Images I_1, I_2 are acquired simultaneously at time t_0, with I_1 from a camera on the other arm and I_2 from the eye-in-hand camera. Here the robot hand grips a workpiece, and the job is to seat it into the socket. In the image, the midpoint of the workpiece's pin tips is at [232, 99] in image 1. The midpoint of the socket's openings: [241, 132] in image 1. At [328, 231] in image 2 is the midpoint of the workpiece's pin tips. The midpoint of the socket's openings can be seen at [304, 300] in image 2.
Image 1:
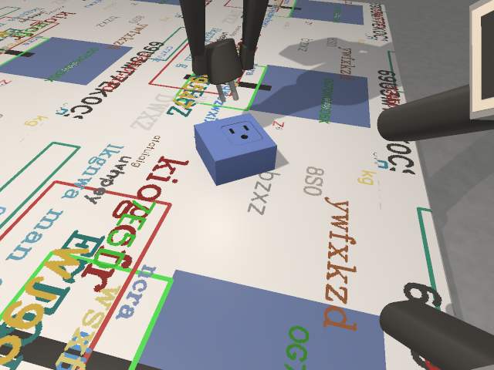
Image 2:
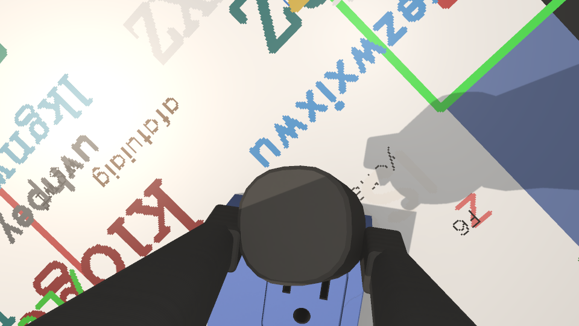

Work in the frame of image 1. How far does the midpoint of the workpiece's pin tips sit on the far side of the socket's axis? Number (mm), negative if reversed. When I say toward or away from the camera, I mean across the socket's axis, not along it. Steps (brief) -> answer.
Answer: Image 1: tip at [232, 99], socket at [241, 132]
Image 2: tip at [328, 231], socket at [304, 300]
Let g be the gap along the axis, d the offset away from image 1's camera, and s the offset to the right in image 1
s ≈ -7.6 mm
In image 1 it looks 27.8 mm out along the axis: 0.82 g + 0.57 d + 0.01 s = 27.8
In image 2 it looks -21.5 mm out along the axis: 0.43 g - 0.85 d + 0.3 s = -21.5
Solving: g = 13.5 mm, d = 29.5 mm
Answer: 29.5
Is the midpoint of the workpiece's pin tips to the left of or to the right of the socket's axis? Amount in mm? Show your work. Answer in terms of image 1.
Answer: Tip at [232, 99], socket at [241, 132]
Gap along the axis ≈ 13.5 mm
Pushed straight in, it lands at [232, 113]
Its miss has a component of 9.1 px left
Scale that way ≈ 1.19 px/mm
Offset = 9.1 / 1.19 = 7.6 mm
Answer: 7.6 mm left
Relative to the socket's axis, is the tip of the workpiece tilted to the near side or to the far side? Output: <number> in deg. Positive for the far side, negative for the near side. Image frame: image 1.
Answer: -14
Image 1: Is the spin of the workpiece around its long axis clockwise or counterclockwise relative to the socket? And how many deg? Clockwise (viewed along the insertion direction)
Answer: 12 deg counterclockwise
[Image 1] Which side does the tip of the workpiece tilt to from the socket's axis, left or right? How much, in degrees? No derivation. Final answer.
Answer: 17 deg right
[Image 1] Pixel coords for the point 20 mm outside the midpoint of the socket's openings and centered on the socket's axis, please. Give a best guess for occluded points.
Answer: [242, 111]
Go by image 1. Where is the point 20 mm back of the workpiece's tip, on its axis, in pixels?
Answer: [225, 75]
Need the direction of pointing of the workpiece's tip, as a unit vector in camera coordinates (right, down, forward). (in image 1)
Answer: [0.27, 0.83, 0.49]
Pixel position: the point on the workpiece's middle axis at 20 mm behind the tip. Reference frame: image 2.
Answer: [315, 228]
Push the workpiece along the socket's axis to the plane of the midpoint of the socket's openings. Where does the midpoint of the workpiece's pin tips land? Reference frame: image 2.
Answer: [330, 218]
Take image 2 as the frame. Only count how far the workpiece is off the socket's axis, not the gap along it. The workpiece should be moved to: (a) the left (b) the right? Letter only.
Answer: a
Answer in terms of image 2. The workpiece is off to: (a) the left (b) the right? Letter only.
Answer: b
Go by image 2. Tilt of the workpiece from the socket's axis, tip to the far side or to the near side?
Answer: far side
